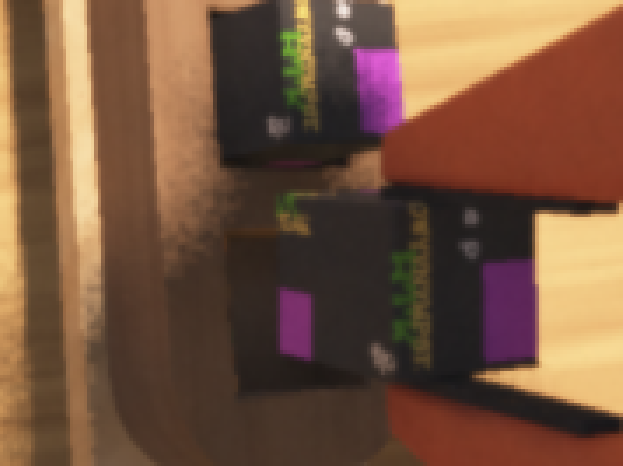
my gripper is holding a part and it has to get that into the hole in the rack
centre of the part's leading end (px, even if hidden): (344, 267)
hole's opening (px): (298, 310)
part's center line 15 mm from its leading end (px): (425, 281)
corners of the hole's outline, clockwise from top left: (227, 233), (354, 229), (367, 385), (239, 397)
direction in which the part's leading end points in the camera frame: [-0.41, 0.00, 0.91]
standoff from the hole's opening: 13.5 mm
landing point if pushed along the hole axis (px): (269, 276)

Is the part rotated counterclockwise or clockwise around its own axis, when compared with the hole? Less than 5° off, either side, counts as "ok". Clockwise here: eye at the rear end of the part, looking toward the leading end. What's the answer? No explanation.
ok

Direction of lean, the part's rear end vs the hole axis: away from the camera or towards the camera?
towards

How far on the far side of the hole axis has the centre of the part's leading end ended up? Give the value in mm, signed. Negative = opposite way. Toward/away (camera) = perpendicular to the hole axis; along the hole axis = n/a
-3.5

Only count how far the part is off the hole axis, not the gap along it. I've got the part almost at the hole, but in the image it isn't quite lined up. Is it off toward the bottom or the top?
top

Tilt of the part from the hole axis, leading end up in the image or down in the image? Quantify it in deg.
8.8° up

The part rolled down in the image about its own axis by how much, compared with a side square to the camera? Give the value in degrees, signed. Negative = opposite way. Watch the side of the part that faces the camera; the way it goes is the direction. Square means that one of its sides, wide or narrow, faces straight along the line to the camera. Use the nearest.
12.4
